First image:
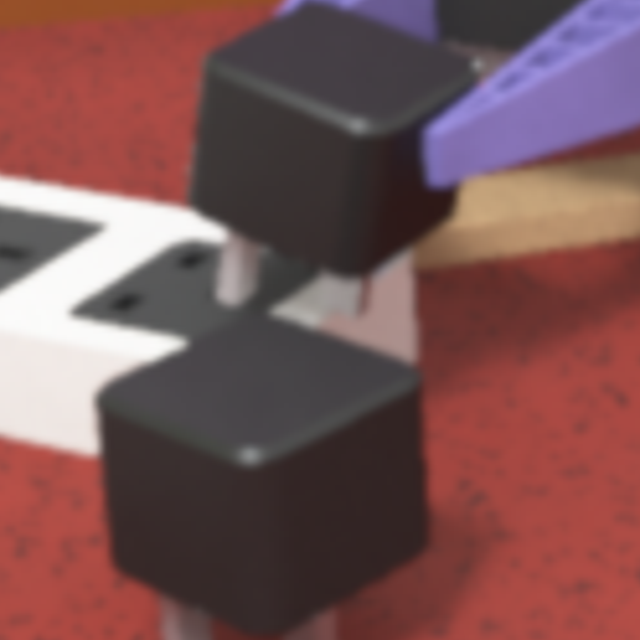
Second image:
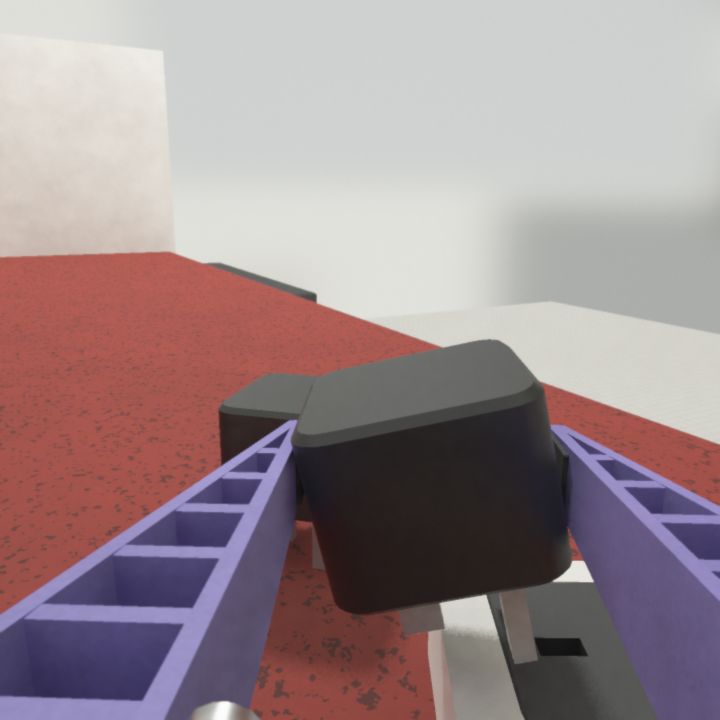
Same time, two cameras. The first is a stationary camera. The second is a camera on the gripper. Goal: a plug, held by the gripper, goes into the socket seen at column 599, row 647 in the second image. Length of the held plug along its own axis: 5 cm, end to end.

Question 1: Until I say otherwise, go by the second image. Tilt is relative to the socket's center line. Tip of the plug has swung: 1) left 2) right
2
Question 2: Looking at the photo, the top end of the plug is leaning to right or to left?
left
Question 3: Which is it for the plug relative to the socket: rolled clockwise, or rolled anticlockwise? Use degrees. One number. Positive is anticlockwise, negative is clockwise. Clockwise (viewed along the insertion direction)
-1
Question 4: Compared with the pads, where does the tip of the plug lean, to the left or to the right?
right
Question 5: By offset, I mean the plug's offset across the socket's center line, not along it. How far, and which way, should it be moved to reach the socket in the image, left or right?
26 mm right
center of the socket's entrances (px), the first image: x=201, y=288
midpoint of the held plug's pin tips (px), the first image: x=310, y=294
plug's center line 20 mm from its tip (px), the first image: x=323, y=202
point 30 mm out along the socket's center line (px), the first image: x=188, y=143
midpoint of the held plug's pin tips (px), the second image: x=462, y=620
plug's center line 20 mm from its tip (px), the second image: x=442, y=530
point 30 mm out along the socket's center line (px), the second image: x=616, y=505
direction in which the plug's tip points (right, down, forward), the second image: [0.22, 0.95, 0.23]
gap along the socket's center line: 4 mm
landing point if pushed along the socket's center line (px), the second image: x=461, y=638
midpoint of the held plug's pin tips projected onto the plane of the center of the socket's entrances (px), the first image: x=311, y=313
